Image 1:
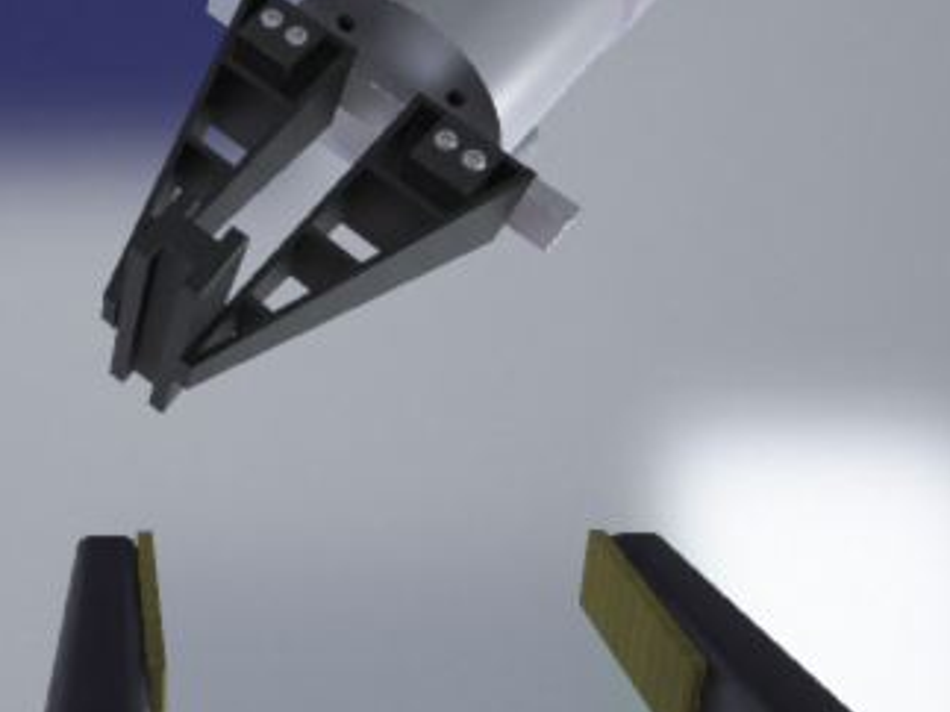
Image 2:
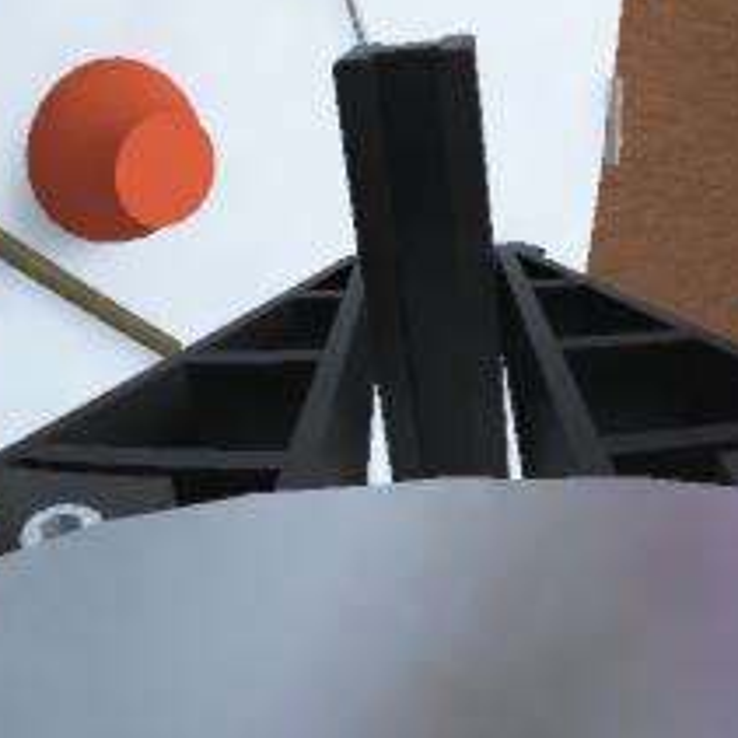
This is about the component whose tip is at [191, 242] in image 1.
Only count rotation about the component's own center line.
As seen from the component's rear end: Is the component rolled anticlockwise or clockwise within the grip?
Clockwise
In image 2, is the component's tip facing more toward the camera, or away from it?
Away
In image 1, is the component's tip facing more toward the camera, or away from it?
Toward
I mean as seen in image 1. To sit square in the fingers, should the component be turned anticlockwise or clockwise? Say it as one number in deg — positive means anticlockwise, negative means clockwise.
-4
